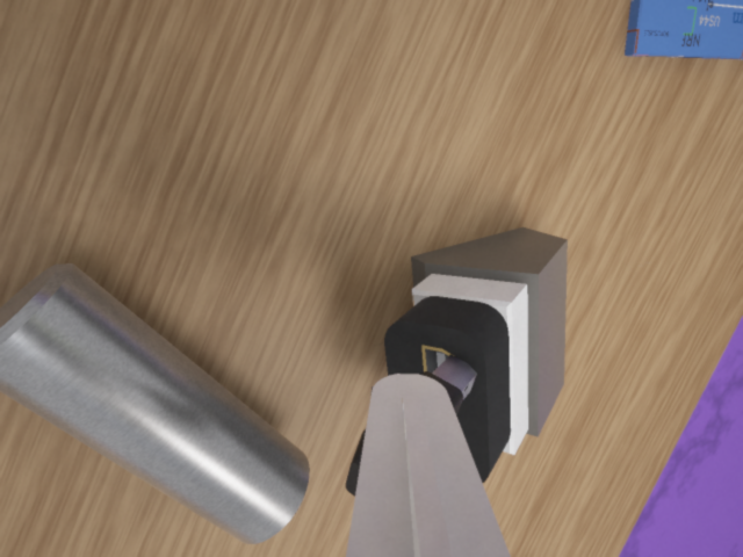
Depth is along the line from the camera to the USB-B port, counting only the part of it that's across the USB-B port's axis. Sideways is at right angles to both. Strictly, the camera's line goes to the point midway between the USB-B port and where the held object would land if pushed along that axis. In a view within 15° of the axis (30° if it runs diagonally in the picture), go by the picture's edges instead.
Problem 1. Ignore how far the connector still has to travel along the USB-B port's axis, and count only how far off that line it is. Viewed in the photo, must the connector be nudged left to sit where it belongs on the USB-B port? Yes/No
Yes
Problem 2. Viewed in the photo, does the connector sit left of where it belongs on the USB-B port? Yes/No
No
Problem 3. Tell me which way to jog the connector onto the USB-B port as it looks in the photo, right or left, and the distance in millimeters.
Left, 5 millimeters
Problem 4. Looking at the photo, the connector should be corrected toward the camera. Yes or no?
No
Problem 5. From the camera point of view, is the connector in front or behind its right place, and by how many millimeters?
In front, 4 mm
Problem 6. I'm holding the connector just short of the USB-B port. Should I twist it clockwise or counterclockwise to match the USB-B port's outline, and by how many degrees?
Counterclockwise, 19.4 degrees.
